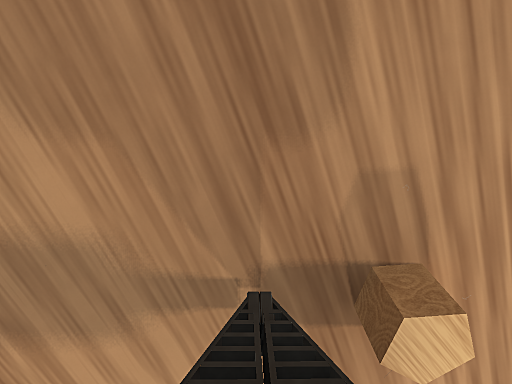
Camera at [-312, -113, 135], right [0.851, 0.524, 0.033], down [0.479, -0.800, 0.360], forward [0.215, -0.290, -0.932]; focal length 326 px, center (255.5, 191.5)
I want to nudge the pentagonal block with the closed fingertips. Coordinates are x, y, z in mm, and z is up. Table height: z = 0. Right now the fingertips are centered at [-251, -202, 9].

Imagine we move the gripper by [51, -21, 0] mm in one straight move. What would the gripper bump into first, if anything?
Nothing
